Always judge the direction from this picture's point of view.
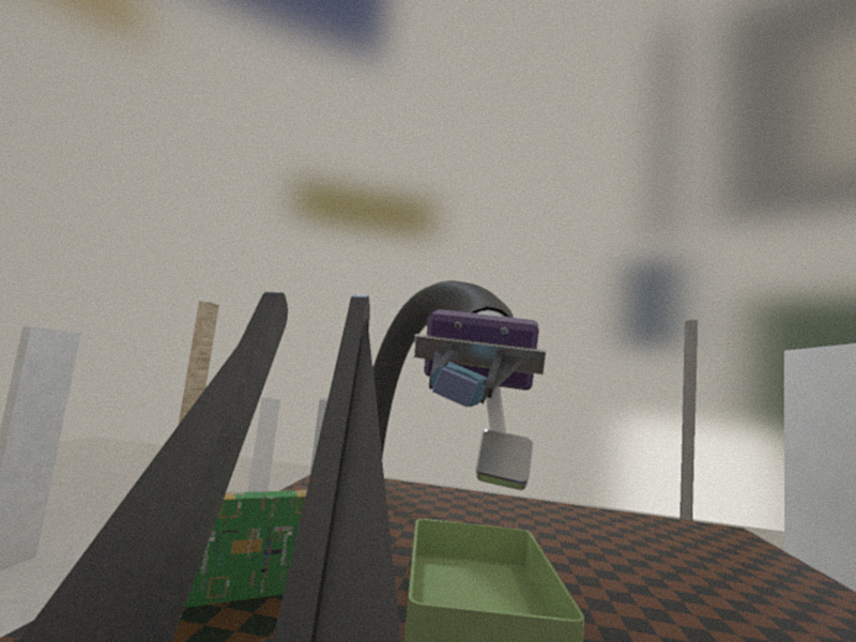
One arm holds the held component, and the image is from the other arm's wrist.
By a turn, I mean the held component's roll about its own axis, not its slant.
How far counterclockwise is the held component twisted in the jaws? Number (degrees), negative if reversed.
-15
